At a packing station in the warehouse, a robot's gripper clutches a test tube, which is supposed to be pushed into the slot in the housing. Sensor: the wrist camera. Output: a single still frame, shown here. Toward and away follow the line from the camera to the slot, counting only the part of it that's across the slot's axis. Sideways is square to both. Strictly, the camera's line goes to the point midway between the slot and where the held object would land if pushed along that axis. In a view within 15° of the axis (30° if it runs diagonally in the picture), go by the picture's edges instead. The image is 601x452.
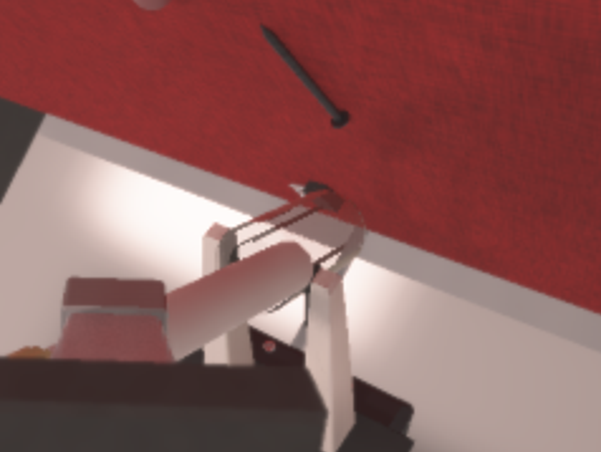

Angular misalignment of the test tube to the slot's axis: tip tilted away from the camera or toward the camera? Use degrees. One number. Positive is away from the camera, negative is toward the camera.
-1
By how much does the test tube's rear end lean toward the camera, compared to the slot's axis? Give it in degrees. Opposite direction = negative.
-1
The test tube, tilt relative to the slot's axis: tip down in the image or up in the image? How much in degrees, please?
2° down
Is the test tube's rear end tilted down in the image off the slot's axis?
no
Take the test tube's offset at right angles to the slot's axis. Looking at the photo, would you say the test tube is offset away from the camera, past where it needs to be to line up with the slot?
No
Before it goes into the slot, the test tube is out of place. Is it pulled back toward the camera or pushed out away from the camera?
Pulled back
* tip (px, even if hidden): [290, 265]
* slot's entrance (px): [255, 269]
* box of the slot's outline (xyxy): [228, 239, 283, 298]
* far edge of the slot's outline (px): [232, 281]
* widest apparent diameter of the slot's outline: 60 px
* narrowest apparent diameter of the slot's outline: 53 px
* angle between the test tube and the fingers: 38°
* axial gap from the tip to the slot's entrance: 0.4 mm
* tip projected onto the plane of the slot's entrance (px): [291, 265]
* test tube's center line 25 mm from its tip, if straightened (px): [245, 292]
